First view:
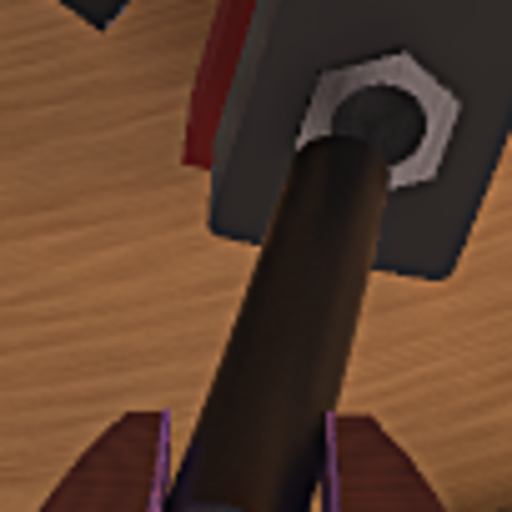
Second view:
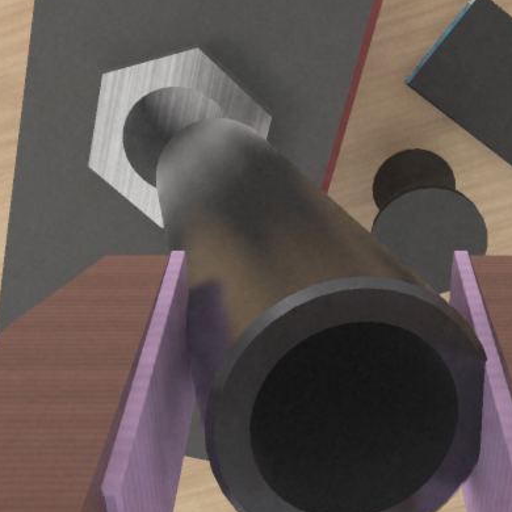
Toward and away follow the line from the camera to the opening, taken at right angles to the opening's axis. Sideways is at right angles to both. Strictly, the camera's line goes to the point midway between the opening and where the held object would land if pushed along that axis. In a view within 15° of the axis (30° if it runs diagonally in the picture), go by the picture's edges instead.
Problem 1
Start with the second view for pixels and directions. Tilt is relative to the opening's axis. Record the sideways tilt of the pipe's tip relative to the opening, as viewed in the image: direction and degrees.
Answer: Left, 7°
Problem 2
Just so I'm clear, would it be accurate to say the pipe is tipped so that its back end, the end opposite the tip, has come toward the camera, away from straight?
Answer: Yes
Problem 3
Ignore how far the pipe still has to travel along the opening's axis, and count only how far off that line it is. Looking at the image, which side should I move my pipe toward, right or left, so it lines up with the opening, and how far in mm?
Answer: Left, 7.4 mm
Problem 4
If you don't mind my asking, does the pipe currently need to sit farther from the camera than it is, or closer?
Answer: farther
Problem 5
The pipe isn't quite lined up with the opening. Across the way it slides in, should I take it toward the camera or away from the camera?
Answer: away
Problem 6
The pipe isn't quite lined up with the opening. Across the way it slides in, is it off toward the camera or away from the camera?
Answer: toward
